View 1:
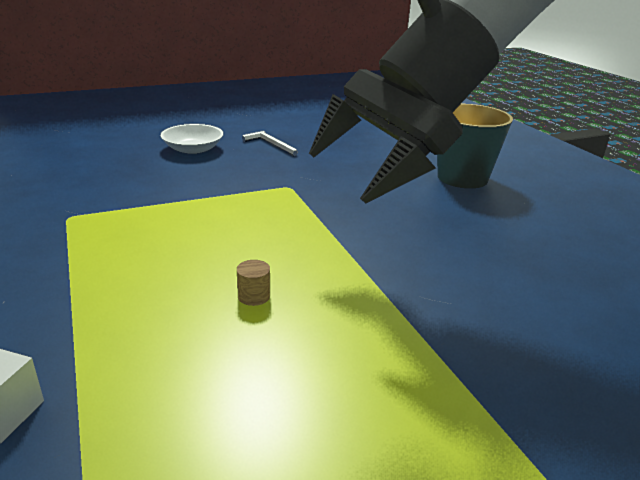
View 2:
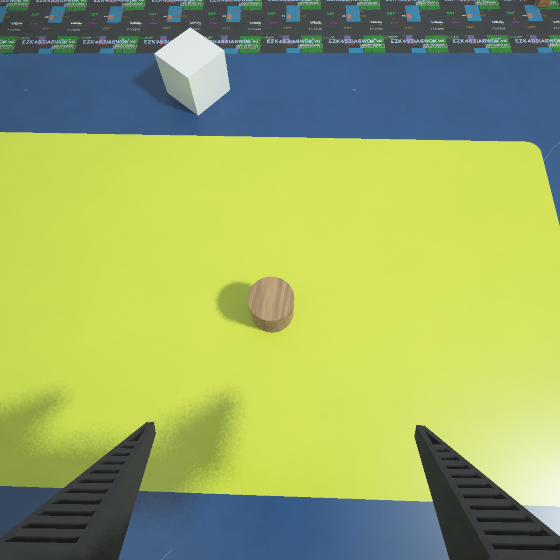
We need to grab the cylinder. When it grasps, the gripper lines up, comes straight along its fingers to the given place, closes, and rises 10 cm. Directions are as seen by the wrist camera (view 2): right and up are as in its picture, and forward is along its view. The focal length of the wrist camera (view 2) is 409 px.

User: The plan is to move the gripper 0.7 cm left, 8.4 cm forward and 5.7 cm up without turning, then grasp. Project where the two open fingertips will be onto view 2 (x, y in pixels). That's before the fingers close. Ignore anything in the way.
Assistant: (189, 271) and (353, 272)

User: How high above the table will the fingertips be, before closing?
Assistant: 3.5 cm

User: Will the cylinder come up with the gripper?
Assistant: No.

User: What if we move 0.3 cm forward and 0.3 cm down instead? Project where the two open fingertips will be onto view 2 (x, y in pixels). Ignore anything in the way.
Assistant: (157, 433) and (412, 436)
